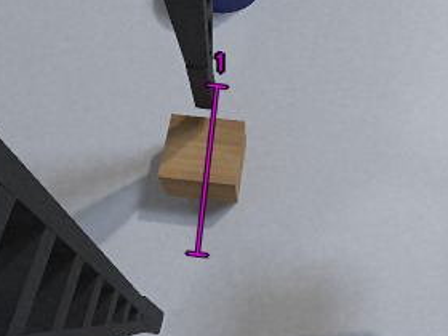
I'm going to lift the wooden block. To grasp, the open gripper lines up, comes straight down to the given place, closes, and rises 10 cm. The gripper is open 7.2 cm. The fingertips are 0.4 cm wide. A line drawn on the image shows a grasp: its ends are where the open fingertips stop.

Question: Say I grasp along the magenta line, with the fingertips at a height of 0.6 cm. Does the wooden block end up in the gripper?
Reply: Yes.
